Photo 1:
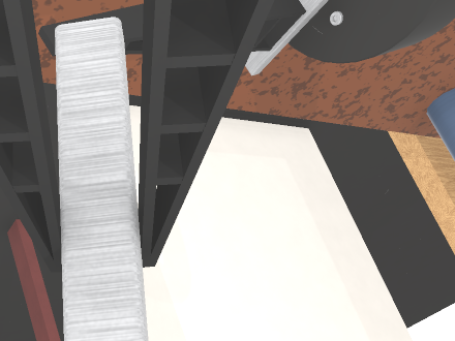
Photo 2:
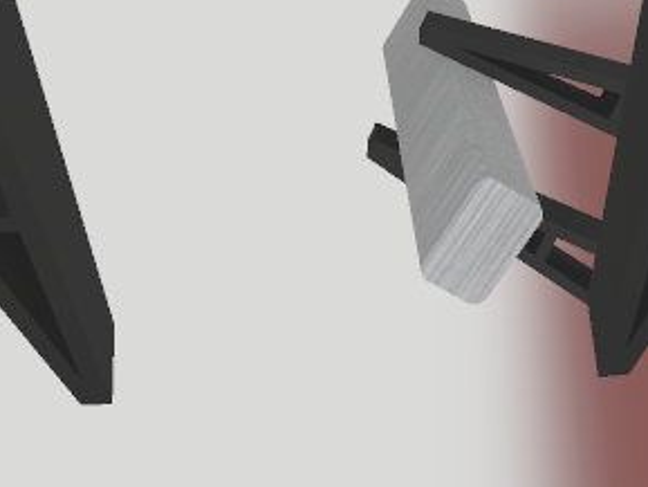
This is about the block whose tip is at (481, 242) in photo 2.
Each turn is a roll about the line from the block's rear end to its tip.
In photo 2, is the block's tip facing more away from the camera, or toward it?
toward
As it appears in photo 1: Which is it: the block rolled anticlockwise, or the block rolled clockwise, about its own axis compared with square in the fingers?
anticlockwise
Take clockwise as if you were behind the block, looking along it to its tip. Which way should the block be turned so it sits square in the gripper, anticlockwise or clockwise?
clockwise
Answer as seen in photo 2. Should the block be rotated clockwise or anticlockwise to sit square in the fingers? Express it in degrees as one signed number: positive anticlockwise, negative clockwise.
7
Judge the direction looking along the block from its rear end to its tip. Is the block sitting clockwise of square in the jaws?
no
